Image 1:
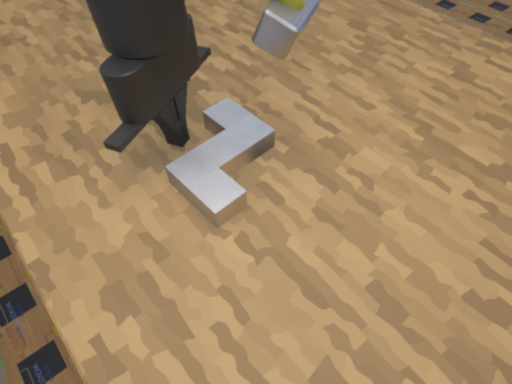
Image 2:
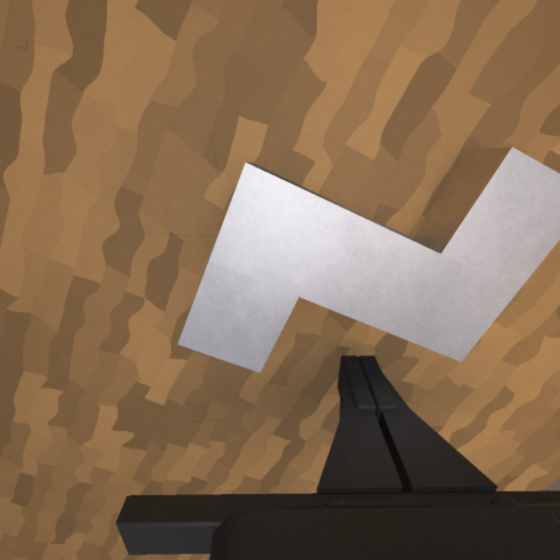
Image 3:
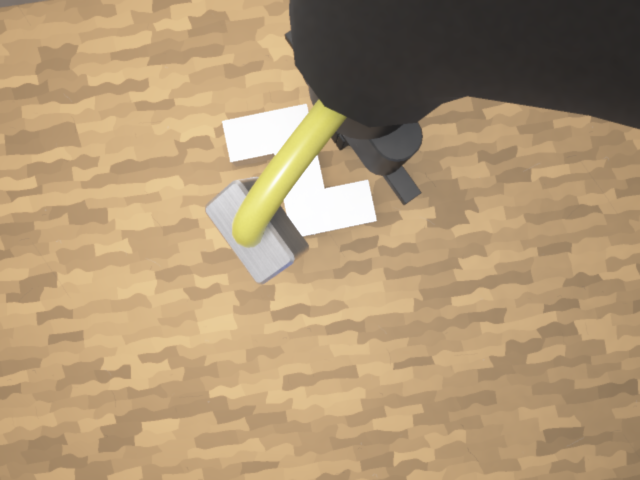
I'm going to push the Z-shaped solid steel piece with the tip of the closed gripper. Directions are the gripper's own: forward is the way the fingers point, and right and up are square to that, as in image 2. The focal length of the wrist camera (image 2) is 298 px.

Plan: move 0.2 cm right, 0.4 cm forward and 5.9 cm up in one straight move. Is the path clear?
No
